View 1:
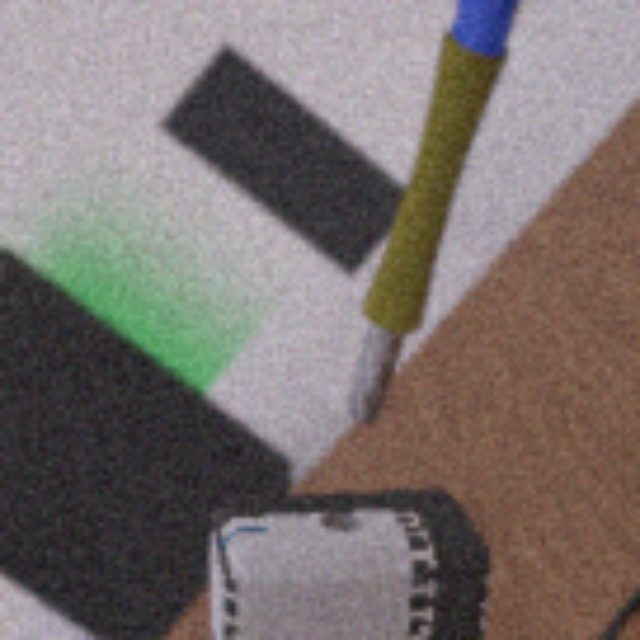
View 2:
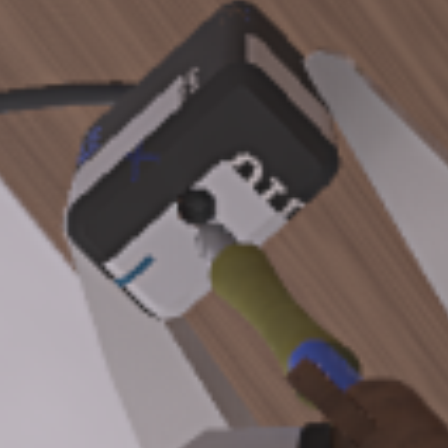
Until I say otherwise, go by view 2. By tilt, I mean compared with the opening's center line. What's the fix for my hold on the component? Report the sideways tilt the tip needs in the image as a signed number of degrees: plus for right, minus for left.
15°
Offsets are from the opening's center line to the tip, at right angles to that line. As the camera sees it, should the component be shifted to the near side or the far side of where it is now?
the far side
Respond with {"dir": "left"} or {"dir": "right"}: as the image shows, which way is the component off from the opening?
{"dir": "right"}
